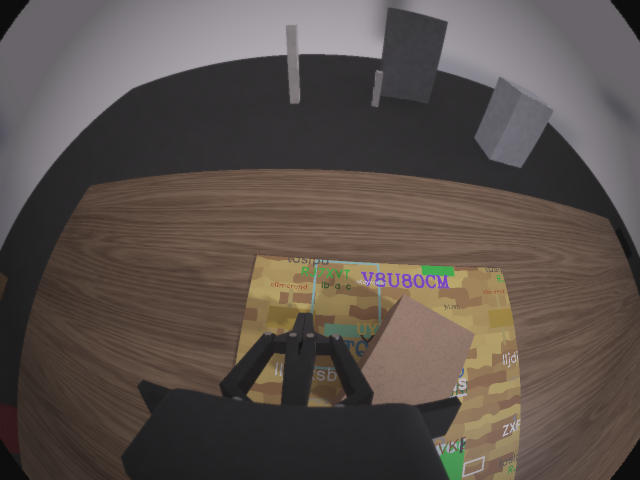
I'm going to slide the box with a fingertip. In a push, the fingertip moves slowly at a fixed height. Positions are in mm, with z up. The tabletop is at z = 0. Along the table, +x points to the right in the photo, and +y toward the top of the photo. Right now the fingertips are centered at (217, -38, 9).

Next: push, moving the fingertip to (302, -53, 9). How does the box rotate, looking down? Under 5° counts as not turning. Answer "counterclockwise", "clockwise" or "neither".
clockwise

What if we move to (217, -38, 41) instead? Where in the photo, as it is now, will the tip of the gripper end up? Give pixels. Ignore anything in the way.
(303, 305)

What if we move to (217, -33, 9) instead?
(305, 311)

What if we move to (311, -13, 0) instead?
(413, 288)

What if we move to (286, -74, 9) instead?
(398, 360)
